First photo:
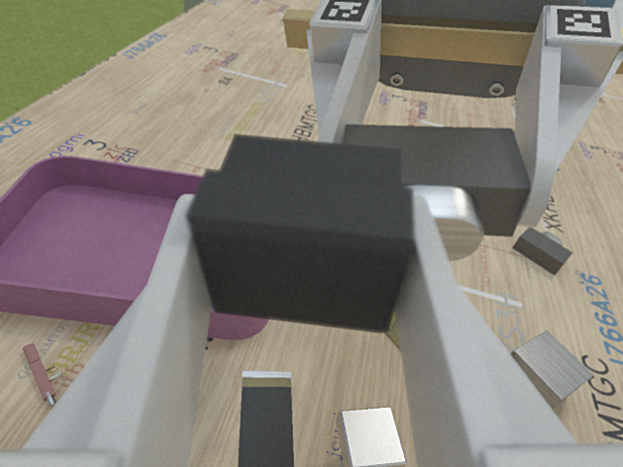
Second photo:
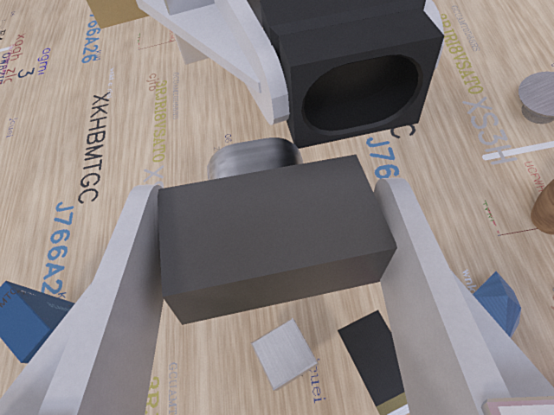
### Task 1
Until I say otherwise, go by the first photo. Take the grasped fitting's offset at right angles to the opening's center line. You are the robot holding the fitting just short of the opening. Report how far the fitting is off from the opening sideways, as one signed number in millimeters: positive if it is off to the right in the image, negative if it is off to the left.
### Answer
+24.2 mm
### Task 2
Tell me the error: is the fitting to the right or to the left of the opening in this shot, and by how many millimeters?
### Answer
To the right, 24.2 millimeters
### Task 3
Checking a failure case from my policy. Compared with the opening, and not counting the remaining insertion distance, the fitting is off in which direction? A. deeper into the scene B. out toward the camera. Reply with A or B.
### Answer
A
